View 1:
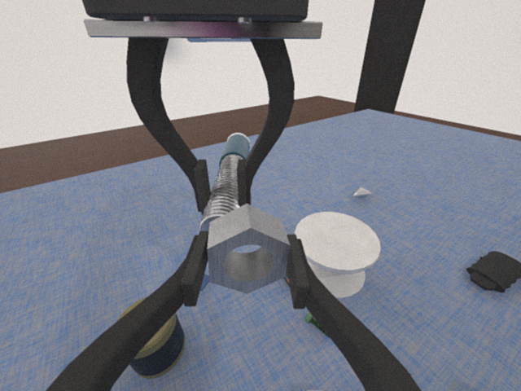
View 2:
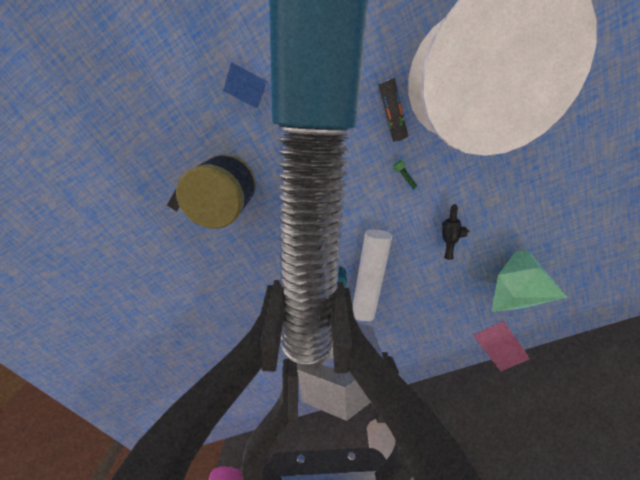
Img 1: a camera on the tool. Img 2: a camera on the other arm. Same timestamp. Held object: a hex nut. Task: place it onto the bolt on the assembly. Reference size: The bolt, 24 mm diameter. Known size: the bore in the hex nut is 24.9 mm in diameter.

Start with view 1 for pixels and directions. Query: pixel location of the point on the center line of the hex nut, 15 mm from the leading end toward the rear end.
(248, 256)
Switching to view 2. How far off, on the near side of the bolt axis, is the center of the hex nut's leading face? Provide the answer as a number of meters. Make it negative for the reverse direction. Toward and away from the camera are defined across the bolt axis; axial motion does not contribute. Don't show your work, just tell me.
-0.0028
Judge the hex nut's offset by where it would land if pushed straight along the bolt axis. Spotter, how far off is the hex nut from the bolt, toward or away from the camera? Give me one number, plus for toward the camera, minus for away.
-2.8 mm
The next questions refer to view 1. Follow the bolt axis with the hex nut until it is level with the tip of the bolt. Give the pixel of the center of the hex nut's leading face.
(245, 233)
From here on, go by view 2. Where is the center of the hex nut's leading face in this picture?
(338, 346)
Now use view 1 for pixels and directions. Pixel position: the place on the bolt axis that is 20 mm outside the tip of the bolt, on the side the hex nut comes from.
(213, 257)
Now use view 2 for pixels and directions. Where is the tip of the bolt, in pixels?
(306, 344)
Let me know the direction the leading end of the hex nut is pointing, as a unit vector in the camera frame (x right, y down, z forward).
[-0.07, -0.91, -0.41]
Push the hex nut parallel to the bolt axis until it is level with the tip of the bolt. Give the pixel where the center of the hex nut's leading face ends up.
(338, 342)
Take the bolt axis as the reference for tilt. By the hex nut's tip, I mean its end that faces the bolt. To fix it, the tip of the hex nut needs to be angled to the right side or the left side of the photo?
It needs to be angled to the right side.
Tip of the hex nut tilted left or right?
Left
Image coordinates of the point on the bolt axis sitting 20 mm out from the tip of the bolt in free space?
(305, 375)
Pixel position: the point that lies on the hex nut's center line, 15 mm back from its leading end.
(339, 369)
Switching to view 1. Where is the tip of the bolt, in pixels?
(219, 231)
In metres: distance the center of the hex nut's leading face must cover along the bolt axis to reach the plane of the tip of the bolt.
0.0024 m
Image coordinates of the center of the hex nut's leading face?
(245, 236)
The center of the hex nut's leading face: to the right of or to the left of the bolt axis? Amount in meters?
0.0150 m right
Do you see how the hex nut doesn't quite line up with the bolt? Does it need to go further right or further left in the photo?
It needs to go further left.
